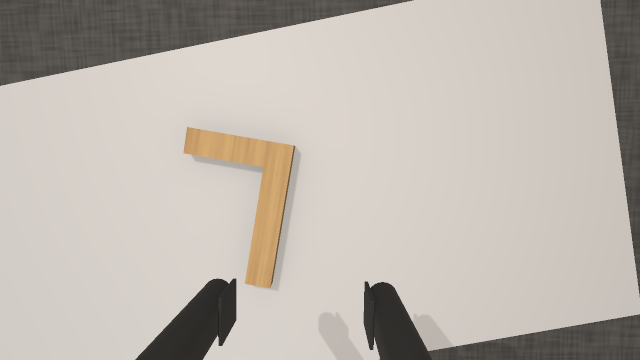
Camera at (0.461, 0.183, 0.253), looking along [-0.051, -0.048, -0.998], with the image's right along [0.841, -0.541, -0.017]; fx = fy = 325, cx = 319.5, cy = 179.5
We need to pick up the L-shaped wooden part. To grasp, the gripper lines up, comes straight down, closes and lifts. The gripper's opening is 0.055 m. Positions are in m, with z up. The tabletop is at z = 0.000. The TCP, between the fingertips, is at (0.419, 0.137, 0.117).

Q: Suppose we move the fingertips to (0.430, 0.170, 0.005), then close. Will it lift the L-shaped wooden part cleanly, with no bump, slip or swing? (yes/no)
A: no

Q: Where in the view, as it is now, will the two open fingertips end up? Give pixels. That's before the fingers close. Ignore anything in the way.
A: (265, 194) and (336, 195)

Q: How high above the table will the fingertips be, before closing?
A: 0.005 m
